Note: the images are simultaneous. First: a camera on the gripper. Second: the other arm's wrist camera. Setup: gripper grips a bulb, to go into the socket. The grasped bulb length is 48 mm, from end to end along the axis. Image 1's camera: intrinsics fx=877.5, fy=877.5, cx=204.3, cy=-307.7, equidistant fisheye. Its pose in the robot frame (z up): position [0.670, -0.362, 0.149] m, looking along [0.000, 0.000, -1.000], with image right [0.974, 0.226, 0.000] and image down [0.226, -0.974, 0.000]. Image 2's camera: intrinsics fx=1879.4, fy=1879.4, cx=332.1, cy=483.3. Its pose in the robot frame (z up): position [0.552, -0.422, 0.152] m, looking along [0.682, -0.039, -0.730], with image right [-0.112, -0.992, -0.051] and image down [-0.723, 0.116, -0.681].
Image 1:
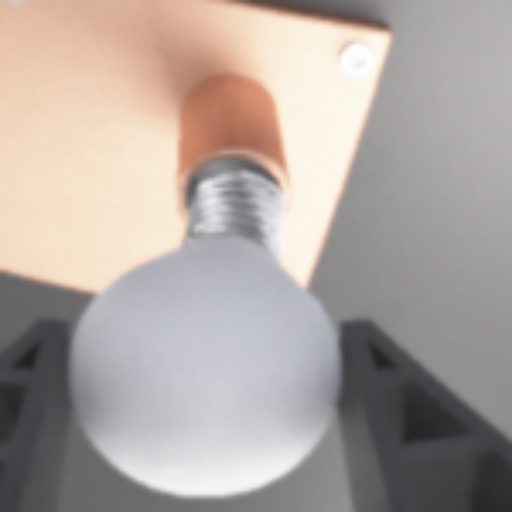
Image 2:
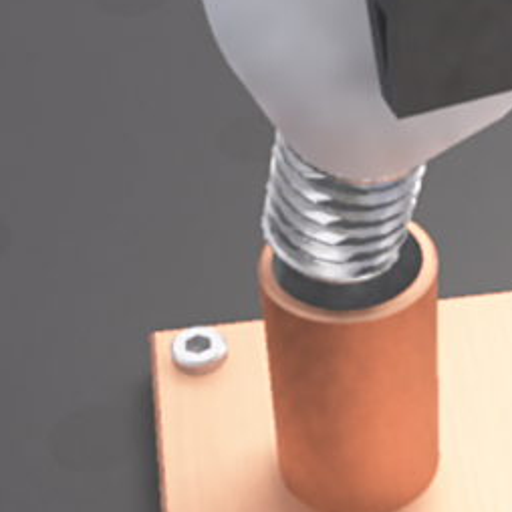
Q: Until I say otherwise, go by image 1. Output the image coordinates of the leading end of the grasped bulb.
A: (241, 203)
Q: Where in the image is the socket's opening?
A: (233, 199)
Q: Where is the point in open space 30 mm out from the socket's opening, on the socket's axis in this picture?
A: (241, 327)
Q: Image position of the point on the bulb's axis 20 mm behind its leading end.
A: (220, 300)
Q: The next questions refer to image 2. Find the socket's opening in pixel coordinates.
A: (347, 259)
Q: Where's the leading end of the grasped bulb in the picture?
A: (332, 234)
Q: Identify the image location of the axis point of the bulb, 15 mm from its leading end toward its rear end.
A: (357, 116)
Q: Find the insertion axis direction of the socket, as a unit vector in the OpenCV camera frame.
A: [0.05, 0.68, 0.73]
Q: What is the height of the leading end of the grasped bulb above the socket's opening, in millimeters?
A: 2.8
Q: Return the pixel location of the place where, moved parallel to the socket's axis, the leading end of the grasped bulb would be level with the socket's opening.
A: (334, 256)
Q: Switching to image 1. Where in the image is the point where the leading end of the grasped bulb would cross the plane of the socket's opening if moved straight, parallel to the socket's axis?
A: (240, 193)
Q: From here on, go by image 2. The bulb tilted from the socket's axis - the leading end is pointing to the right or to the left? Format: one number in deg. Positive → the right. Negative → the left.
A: -11
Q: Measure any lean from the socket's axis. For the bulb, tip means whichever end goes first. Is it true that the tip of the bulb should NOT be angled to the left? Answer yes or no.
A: yes
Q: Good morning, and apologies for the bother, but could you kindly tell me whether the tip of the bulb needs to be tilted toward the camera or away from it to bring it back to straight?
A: Toward
